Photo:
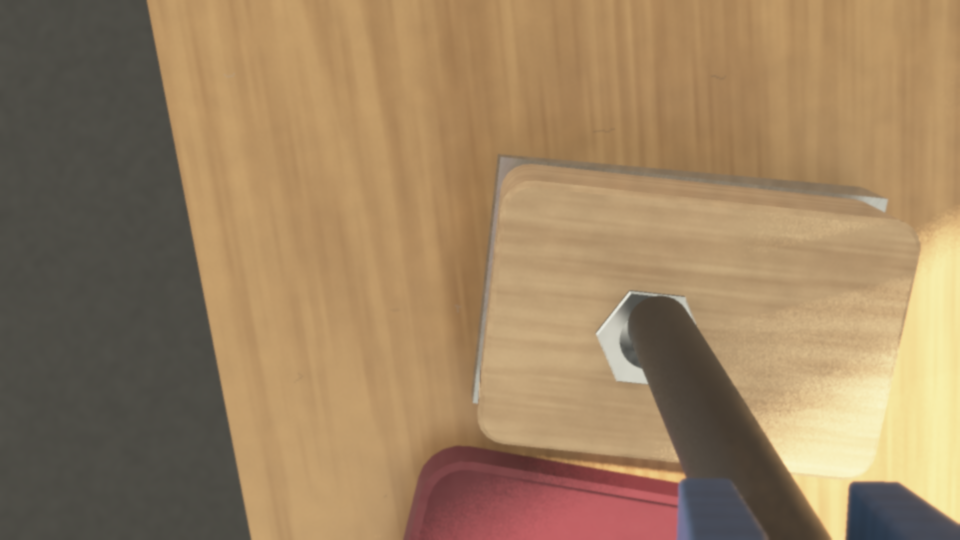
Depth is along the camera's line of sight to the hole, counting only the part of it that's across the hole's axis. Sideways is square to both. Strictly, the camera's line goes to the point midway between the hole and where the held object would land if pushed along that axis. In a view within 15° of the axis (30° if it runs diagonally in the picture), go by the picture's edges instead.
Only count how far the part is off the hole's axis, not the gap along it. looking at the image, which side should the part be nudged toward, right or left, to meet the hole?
left
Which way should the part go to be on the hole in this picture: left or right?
left
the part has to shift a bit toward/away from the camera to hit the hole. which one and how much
away, 6.0 mm
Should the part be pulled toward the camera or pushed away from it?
pushed
